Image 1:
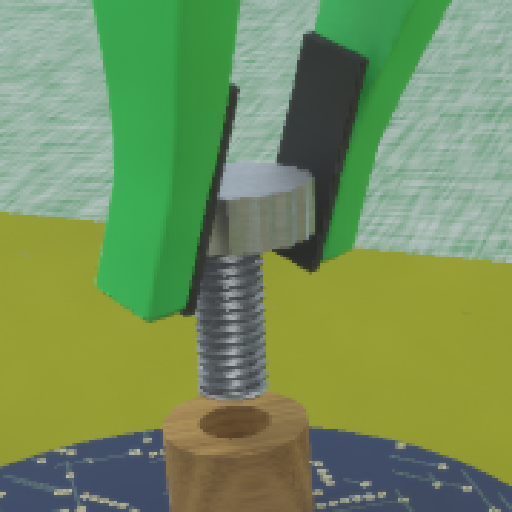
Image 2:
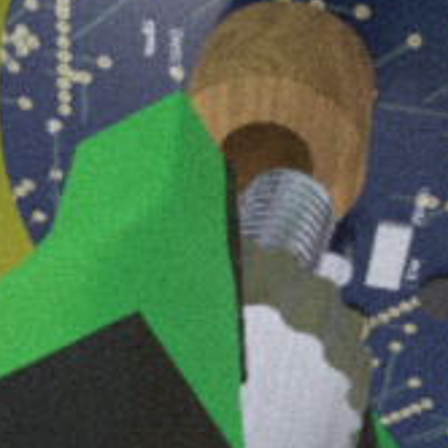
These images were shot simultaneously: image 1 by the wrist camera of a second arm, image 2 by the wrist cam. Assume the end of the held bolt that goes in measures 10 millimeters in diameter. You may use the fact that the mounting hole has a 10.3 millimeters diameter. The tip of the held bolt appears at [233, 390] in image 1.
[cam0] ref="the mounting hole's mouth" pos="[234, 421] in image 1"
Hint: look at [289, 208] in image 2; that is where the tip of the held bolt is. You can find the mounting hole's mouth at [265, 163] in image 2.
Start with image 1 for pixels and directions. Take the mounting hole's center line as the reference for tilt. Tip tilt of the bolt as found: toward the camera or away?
As found, the tip is tilted 6° toward the camera.
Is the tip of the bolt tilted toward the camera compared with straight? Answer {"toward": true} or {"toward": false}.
{"toward": true}
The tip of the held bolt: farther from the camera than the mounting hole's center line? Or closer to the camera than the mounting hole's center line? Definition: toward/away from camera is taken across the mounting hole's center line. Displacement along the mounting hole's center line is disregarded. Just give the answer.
Closer
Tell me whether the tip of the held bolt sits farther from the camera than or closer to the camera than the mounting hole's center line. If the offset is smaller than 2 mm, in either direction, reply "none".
Closer
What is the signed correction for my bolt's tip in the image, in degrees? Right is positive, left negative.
2°
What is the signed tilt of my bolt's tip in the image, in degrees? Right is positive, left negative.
-2°
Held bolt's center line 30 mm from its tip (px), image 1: [223, 180]
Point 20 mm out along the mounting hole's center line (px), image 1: [224, 292]
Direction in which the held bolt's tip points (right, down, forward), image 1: [0.05, 0.96, 0.29]
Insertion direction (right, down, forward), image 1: [0.08, 0.92, 0.39]
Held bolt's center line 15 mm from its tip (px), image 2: [254, 296]
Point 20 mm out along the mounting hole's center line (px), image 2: [235, 284]
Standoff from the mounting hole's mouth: 7 mm
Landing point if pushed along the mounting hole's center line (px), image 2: [296, 172]
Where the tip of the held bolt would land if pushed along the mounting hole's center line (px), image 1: [236, 432]
